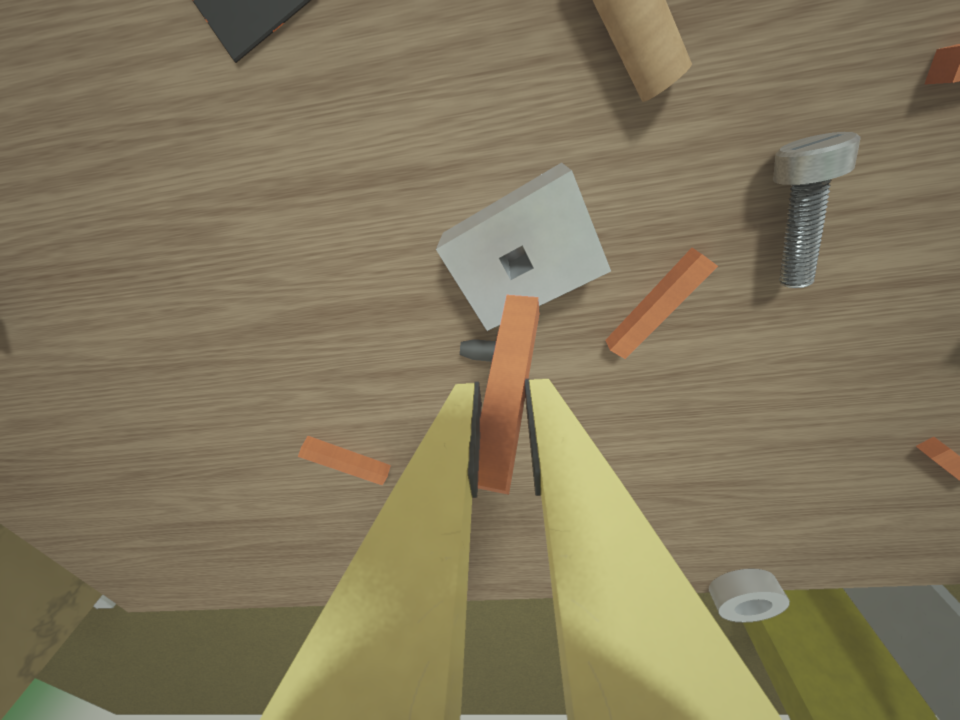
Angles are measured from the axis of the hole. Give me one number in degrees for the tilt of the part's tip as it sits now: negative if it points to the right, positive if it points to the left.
-16°
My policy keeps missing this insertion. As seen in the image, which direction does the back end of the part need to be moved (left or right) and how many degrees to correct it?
Right, 16 degrees
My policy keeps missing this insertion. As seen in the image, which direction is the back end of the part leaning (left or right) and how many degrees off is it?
Left, 16 degrees
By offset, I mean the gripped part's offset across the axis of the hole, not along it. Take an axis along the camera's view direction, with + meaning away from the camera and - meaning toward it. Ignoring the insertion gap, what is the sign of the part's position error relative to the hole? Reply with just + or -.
+
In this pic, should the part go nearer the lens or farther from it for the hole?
Nearer
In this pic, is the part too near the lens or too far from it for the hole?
Too far
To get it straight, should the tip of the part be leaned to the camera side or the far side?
Lean it 31° to the far side.
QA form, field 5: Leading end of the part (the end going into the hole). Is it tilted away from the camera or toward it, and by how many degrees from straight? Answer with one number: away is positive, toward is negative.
-31°
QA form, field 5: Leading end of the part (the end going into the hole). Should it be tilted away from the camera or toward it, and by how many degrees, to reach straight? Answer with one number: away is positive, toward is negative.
31°
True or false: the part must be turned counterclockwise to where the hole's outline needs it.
True
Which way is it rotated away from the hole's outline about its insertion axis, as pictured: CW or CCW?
CW
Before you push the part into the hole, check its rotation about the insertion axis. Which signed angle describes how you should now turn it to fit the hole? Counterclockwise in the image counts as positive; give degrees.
+24°
